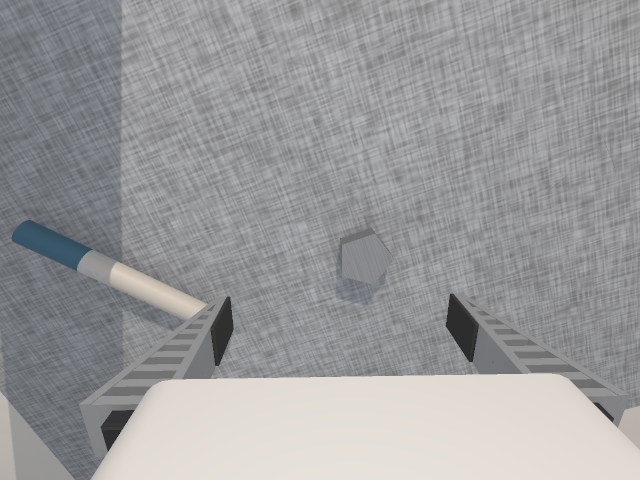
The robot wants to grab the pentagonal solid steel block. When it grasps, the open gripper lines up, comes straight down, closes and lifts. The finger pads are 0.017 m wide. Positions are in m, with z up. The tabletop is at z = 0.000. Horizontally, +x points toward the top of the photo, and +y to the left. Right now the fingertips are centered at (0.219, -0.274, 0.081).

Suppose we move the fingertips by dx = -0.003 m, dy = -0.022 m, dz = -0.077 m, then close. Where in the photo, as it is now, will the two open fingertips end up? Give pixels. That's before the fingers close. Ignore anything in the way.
(294, 255) and (436, 253)

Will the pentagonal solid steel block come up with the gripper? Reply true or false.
true

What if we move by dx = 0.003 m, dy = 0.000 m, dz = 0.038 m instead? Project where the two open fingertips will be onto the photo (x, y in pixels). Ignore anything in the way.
(203, 365) and (492, 360)

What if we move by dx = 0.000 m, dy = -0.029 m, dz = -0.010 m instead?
(300, 301) and (501, 298)

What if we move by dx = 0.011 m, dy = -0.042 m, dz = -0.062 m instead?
(324, 242) and (479, 240)

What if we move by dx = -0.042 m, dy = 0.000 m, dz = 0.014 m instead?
(232, 414) and (447, 410)

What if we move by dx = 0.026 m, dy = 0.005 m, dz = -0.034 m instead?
(234, 232) and (419, 230)

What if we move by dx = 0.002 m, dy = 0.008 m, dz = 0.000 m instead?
(213, 309) and (429, 306)

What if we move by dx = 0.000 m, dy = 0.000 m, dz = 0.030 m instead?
(211, 359) and (480, 354)
